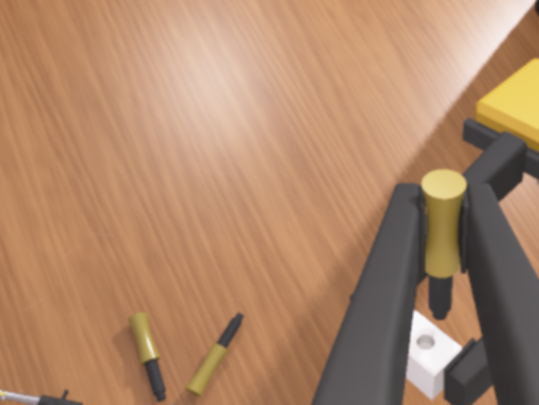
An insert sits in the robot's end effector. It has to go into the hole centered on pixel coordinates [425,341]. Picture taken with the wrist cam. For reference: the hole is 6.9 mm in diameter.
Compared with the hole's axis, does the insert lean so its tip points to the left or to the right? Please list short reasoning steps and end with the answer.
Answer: Tip at (439, 314)
50 mm back along its center line: (442, 219)
If it were straight, that would be at (448, 219)
The difference has a component of 6.0 px to the left
At about 3.15 px/mm, that's 6.0 / 3.15 = 1.9 mm
Its rear end leans asin(1.9 / 50) = 2° that way, so its tip points to the right
Answer: right

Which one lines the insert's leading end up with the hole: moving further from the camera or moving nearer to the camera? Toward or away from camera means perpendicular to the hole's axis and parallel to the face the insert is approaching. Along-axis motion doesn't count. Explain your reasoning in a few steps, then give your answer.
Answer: Tip at (439, 314), hole at (425, 341)
Gap along the axis ≈ 4.5 mm
Pushed straight in, it lands at (438, 321)
Its miss has a component of 21.5 px further from the camera
Scale that way ≈ 2.27 px/mm
Offset = 21.5 / 2.27 = 9.5 mm
Answer: nearer

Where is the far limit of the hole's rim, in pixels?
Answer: (426, 334)

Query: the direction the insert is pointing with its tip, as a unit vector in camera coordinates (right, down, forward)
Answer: [0.00, 0.75, 0.66]

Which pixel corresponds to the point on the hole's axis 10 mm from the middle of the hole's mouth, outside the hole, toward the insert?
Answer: (426, 325)

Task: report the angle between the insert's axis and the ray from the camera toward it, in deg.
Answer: 36

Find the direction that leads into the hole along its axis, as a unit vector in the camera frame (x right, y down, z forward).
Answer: [-0.04, 0.75, 0.66]

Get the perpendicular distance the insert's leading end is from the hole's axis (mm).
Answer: 10.4
